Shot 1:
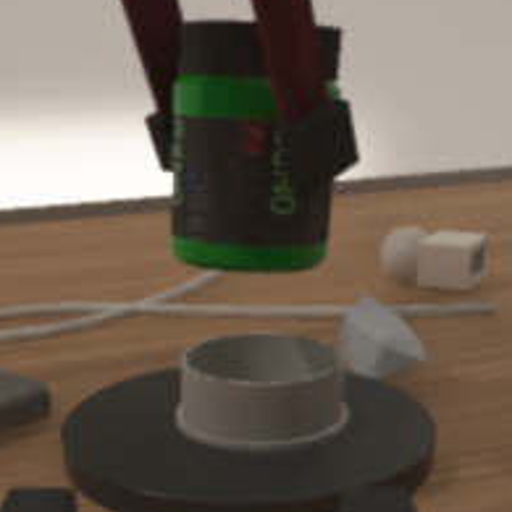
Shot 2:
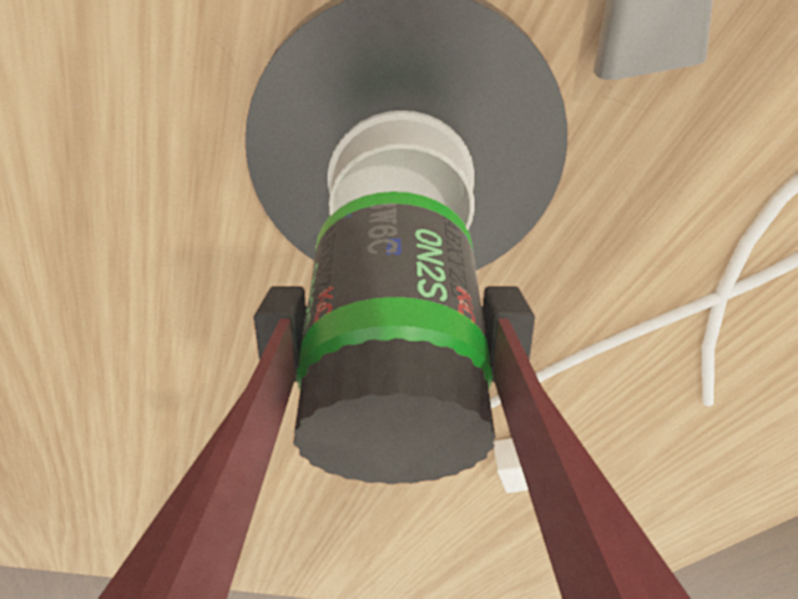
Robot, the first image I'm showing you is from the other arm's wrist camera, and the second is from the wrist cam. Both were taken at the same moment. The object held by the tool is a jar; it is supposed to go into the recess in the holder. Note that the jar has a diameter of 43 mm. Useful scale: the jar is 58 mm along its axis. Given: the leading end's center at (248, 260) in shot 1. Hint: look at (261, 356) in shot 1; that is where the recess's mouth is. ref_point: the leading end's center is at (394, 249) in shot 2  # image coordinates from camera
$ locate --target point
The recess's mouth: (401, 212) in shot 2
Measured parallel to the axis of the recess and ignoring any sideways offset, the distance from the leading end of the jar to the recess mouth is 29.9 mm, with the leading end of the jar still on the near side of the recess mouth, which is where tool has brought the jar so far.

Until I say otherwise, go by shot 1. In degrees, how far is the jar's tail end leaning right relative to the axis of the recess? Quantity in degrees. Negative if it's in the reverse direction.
3
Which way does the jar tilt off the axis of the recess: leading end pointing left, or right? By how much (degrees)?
3° left
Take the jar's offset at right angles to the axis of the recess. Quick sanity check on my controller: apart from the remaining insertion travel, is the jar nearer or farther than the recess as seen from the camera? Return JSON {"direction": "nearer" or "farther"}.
{"direction": "nearer"}
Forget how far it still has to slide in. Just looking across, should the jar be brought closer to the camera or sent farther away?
farther away
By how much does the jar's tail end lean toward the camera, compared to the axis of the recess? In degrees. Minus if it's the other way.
-3
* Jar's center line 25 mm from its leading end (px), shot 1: (253, 165)
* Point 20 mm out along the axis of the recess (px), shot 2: (402, 249)
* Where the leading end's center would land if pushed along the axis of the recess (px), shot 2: (394, 192)
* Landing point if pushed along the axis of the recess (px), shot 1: (248, 363)
